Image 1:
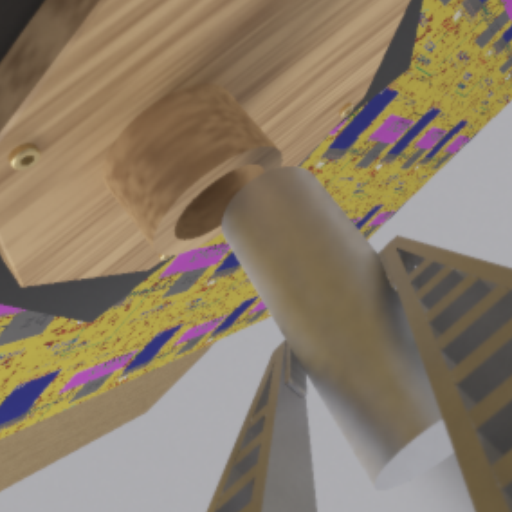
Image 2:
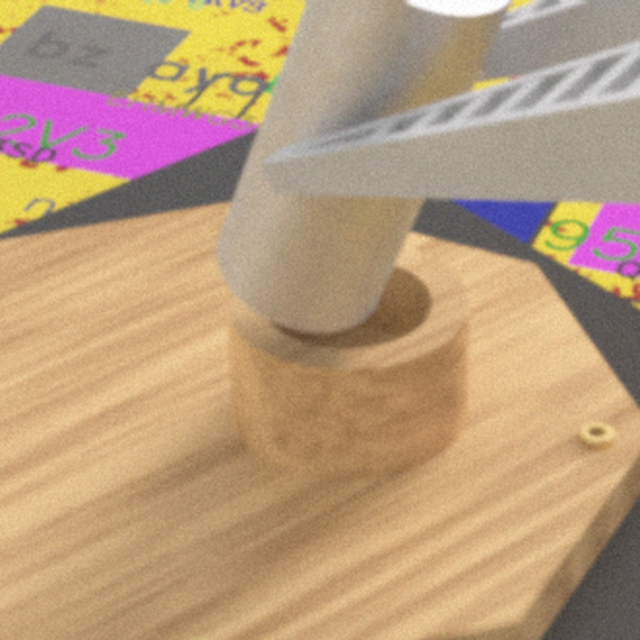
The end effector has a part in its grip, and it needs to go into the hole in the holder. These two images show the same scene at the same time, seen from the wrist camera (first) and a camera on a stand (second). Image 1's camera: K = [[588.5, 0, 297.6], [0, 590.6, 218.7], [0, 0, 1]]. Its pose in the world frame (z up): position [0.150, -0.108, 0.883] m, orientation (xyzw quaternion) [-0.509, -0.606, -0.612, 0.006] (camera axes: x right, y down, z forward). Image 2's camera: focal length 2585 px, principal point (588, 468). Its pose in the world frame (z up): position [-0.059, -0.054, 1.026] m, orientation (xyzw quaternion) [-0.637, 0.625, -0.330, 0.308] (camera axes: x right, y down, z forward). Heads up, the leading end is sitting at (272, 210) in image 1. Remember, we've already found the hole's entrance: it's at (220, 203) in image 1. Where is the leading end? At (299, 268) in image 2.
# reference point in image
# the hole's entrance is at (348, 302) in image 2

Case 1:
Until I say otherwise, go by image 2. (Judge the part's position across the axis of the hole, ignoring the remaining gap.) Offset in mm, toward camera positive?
3.7 mm
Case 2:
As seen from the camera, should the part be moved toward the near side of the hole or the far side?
far
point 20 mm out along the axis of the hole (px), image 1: (282, 279)
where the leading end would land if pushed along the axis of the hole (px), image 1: (249, 182)
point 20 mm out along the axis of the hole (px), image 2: (345, 169)
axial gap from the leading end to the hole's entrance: 7.6 mm
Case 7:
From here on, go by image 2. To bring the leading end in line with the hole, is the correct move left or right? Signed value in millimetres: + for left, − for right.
-6.1
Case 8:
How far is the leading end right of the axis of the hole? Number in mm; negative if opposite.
-6.1
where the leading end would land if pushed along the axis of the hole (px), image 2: (301, 318)
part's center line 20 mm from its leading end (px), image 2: (344, 158)
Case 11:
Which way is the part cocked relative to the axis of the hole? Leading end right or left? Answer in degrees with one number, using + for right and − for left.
-18
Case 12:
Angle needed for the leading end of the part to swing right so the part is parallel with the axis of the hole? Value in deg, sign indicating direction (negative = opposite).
18
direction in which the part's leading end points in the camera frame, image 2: [-0.36, 0.63, 0.69]
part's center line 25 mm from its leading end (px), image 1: (336, 302)
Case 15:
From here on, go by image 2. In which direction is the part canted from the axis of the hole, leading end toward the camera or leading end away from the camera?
away
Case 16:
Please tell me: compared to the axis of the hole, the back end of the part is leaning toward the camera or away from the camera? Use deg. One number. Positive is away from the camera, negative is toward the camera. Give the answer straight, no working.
-13
